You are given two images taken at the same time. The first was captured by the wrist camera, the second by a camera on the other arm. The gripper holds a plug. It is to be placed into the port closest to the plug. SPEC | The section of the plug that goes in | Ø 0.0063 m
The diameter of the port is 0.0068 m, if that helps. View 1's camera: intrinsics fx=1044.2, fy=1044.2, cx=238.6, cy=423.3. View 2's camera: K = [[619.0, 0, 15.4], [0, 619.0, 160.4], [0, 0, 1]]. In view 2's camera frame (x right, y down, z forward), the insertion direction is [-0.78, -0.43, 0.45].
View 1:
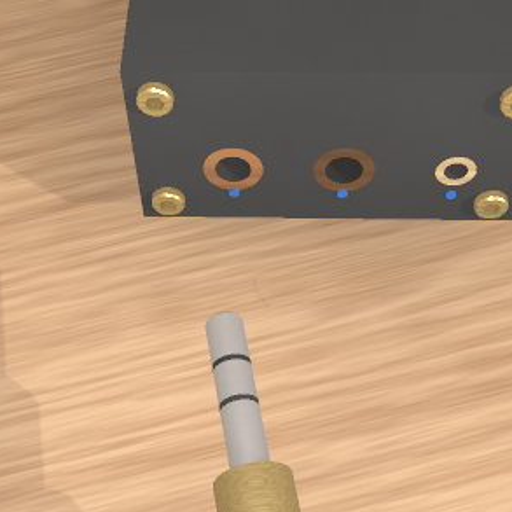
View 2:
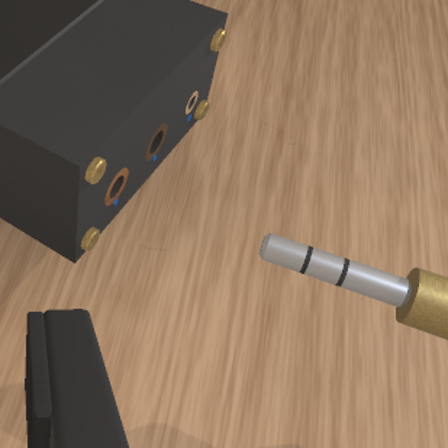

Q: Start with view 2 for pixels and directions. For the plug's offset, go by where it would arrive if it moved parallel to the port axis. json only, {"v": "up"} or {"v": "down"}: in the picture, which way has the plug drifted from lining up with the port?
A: {"v": "up"}
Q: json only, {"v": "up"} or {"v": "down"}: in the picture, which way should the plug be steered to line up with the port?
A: {"v": "down"}
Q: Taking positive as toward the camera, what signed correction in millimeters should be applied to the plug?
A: -4.5 mm
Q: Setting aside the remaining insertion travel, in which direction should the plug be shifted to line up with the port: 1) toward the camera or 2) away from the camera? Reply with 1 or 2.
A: 2
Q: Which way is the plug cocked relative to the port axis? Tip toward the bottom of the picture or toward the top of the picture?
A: Down
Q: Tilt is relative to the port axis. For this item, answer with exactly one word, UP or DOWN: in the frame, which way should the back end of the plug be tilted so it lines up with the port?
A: DOWN
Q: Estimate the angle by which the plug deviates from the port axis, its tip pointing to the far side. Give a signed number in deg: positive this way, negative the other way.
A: -7
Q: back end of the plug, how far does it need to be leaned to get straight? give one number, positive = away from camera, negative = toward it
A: -7°
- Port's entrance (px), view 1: (233, 169)
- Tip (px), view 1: (223, 319)
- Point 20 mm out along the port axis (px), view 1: (228, 254)
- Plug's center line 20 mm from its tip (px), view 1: (242, 423)
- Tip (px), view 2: (261, 244)
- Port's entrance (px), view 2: (116, 186)
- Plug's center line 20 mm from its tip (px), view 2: (356, 277)
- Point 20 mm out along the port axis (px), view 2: (185, 223)
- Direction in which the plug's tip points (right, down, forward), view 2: [-0.89, -0.31, 0.34]
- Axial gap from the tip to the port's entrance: 38.1 mm
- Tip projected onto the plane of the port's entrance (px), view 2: (118, 171)
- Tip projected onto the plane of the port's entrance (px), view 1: (232, 147)
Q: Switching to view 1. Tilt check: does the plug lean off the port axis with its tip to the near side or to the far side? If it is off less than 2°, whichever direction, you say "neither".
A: neither
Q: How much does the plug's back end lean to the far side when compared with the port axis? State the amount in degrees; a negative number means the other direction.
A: -1
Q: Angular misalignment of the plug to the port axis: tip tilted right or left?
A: Left
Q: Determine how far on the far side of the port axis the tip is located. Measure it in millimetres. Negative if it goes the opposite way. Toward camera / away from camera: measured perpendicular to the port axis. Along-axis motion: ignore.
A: -5.9
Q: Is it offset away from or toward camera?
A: Toward
